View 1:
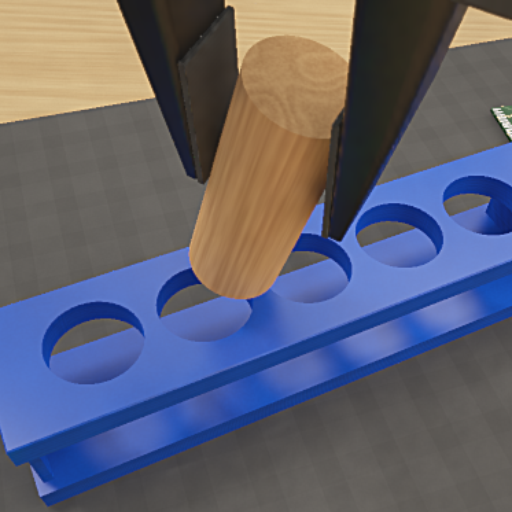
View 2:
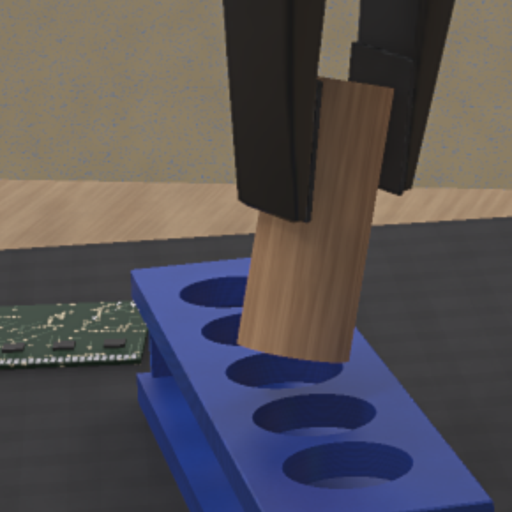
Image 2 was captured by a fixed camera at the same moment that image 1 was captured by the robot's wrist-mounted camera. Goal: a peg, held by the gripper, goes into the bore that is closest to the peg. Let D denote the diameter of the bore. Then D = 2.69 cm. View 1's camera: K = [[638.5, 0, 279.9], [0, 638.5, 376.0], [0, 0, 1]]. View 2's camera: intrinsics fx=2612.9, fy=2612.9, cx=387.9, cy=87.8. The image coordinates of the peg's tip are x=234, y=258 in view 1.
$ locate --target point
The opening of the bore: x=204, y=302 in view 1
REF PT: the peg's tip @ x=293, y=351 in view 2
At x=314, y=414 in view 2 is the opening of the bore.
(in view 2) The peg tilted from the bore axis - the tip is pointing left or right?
Left
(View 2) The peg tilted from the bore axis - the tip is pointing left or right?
Left
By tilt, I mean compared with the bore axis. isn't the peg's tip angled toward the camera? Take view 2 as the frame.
yes
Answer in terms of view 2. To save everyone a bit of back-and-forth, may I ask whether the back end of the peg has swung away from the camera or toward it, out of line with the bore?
Away
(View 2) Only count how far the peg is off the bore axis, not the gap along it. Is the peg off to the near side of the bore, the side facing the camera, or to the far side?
far
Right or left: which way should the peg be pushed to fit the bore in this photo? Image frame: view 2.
It should be pushed to the right.
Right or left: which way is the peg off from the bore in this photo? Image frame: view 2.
It's off to the left.
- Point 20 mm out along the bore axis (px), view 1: x=199, y=252
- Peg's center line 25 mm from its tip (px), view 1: x=258, y=201
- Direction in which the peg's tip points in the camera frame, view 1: [-0.28, 0.37, 0.88]
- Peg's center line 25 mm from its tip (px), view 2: x=311, y=238
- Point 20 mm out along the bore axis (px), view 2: x=310, y=325
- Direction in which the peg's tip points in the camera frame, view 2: [-0.16, 0.99, 0.00]
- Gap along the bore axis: 11 mm
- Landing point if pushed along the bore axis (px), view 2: x=295, y=400
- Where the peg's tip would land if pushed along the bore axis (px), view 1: x=235, y=285
